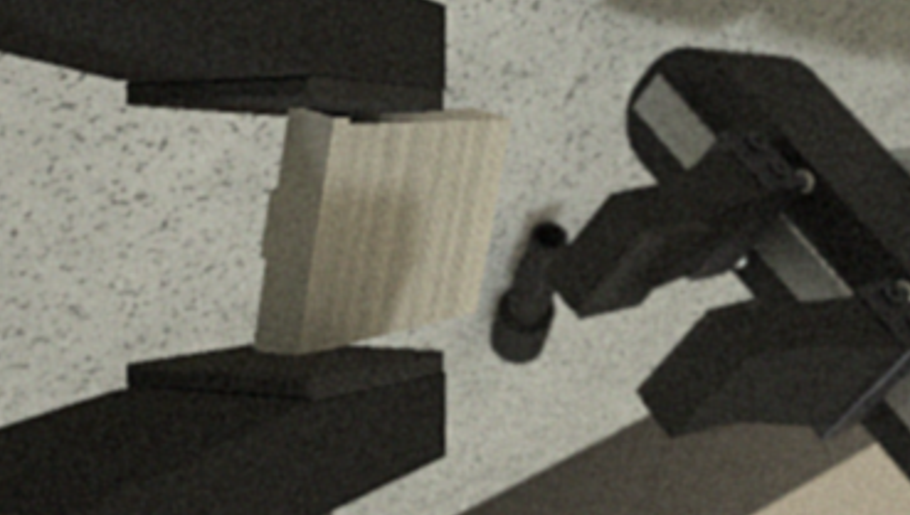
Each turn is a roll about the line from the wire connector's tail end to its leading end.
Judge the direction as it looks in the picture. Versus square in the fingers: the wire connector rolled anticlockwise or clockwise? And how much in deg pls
Clockwise, 16°
